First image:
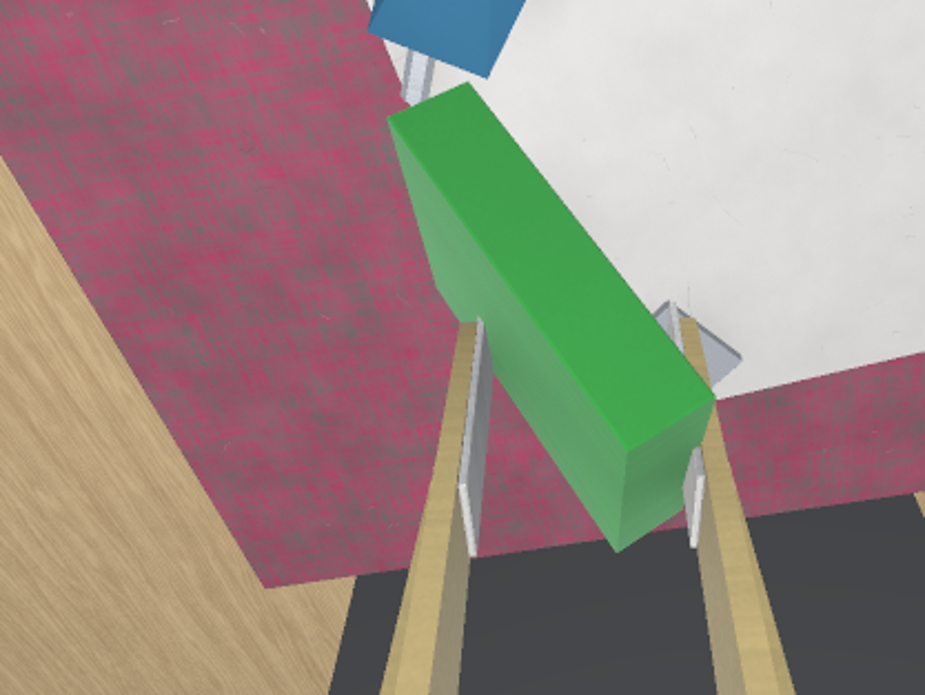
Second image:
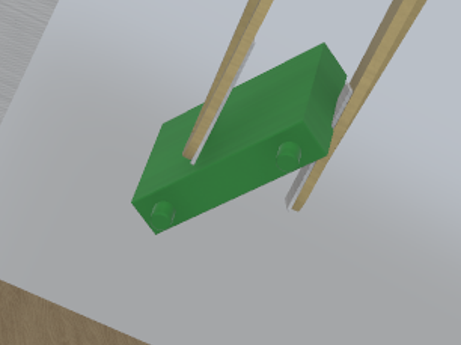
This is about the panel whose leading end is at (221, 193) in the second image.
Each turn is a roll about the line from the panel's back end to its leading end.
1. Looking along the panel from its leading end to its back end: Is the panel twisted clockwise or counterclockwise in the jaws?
clockwise
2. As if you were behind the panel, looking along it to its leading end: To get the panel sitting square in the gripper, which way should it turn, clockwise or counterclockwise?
clockwise
